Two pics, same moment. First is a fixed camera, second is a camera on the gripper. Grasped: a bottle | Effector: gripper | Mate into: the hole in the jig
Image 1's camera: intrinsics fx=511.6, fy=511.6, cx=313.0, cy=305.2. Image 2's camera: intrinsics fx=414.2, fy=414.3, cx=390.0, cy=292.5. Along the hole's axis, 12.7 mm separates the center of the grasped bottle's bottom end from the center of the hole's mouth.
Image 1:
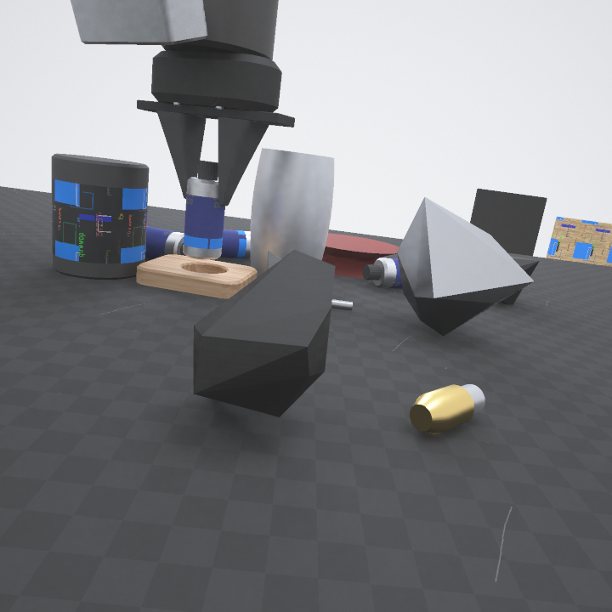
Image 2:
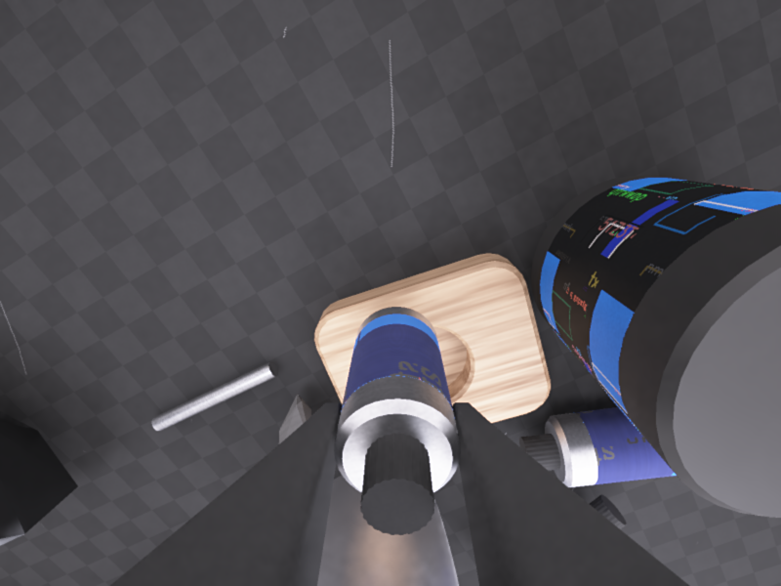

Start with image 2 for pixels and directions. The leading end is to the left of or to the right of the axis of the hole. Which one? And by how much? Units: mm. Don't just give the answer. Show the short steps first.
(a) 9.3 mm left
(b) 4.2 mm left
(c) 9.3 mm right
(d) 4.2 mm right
Leading end at (396, 342), hole at (425, 369)
Gap along the axis ≈ 12.7 mm
Pushed straight in, it lands at (396, 325)
Its miss has a component of 25.6 px left
Scale that way ≈ 2.74 px/mm
Offset = 25.6 / 2.74 = 9.3 mm
Answer: a
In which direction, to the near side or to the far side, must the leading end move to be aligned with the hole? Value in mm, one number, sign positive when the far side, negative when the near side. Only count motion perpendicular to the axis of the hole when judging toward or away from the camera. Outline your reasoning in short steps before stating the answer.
Image 2: leading end at (396, 342), hole at (425, 369)
Image 1: leading end at (201, 256), hole at (204, 267)
Let g be the gap along the axis, d the offset away from image 2's camera, and s the offset to the right in image 2
s ≈ -9.3 mm
In image 2 it looks -9.9 mm out along the axis: 0.51 g + 0.86 d + 0.05 s = -9.9
In image 1 it looks 8.0 mm out along the axis: 0.98 g + 0.18 d + 0.12 s = 8.0
Solving: g = 12.7 mm, d = -18.5 mm
Answer: +18.5
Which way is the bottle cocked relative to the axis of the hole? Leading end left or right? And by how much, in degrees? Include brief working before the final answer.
Leading end at (396, 342)
50 mm back along its center line: (397, 446)
If it were straight, that would be at (397, 446)
The difference has a component of 0.0 px right
At about 4.63 px/mm, that's 0.0 / 4.63 = 0.0 mm
Its rear end leans asin(0.0 / 50) = 0° that way
Answer: 0°
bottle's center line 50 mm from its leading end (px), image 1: (207, 185)
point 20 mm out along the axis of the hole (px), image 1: (206, 241)
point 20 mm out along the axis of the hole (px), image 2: (429, 400)
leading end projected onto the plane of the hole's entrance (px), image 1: (200, 273)
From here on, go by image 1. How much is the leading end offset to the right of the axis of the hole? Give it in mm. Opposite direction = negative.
-2.6
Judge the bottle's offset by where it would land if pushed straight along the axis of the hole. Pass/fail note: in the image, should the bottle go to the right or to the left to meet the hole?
To the right
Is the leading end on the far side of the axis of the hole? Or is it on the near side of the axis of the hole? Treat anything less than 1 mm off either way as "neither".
near side
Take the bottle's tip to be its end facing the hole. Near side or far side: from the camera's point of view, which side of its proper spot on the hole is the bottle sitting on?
Near side
